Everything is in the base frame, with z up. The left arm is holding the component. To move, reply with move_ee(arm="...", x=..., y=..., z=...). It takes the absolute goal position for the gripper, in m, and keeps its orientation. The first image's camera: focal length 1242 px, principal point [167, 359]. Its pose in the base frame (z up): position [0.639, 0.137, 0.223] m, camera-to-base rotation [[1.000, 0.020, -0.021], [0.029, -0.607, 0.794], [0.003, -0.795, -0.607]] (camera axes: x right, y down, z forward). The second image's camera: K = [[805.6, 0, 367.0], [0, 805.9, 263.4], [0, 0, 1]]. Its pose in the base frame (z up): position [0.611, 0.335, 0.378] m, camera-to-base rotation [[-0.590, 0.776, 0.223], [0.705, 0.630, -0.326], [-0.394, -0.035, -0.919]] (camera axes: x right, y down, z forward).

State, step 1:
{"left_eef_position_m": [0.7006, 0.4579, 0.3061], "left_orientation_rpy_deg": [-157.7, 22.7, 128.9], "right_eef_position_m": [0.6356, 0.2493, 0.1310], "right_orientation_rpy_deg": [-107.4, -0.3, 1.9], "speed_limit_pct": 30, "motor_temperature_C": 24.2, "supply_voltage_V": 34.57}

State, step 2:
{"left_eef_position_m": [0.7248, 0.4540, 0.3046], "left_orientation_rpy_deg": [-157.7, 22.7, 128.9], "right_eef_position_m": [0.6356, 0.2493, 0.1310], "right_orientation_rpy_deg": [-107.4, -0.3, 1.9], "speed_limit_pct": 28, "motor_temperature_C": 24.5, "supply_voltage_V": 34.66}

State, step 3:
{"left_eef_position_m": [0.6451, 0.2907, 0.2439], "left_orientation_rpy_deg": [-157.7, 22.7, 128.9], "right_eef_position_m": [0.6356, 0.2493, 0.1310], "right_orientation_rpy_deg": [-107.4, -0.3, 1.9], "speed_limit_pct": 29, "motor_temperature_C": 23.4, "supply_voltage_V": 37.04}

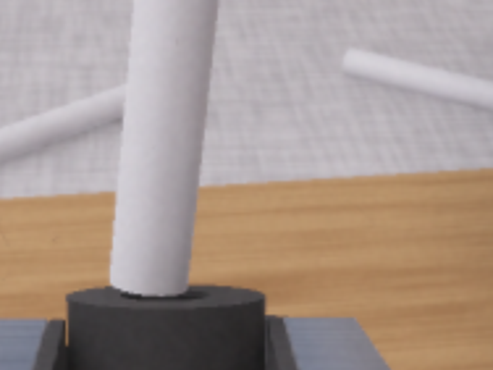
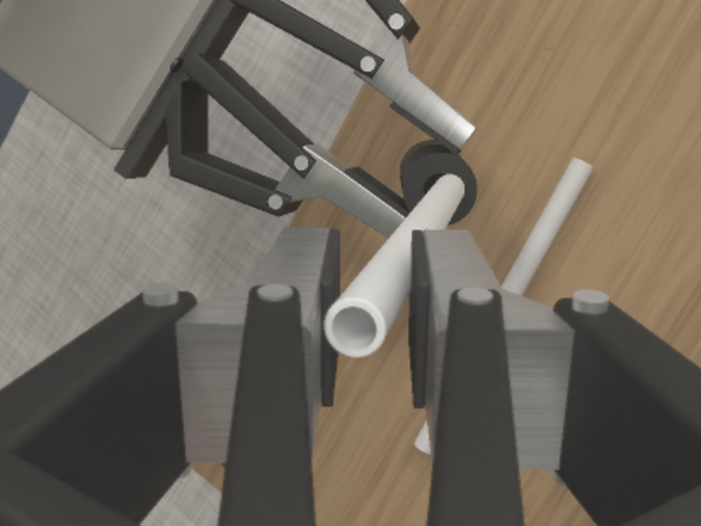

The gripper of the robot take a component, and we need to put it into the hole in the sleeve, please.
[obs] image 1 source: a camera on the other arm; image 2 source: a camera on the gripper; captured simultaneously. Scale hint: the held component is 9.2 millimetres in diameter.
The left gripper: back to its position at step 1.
move_ee(arm="left", x=0.7006, y=0.4579, z=0.3061)
